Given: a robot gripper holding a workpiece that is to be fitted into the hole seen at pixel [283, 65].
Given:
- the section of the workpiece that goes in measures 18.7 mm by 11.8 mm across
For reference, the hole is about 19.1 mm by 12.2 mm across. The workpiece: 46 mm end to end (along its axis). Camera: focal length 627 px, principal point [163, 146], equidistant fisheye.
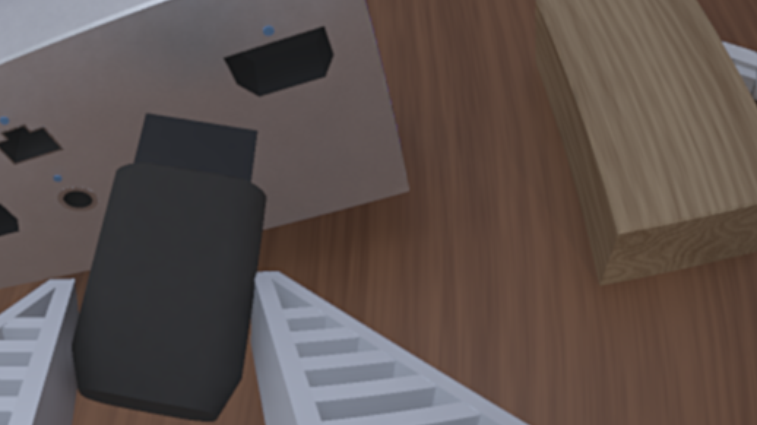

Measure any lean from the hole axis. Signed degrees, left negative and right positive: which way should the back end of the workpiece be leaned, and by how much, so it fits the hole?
+12°

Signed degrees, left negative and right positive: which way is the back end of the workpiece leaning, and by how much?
-12°

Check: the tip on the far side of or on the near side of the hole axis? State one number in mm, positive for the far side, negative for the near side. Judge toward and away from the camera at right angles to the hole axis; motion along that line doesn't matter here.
3

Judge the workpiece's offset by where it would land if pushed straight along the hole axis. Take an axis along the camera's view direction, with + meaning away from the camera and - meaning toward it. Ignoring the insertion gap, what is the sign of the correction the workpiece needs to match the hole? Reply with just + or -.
-

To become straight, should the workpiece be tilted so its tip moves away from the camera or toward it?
It should be tilted so its tip moves away from the camera.

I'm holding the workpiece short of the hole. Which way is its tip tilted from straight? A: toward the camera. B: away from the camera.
A

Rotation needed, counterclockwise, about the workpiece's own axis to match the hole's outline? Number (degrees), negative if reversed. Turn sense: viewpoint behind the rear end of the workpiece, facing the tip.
25
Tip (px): [200, 140]
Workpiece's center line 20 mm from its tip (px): [180, 245]
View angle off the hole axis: 43°
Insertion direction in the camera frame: [0.00, -0.76, 0.65]
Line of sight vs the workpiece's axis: 57°
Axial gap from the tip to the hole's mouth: 14 mm
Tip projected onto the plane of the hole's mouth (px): [197, 85]
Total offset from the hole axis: 16 mm
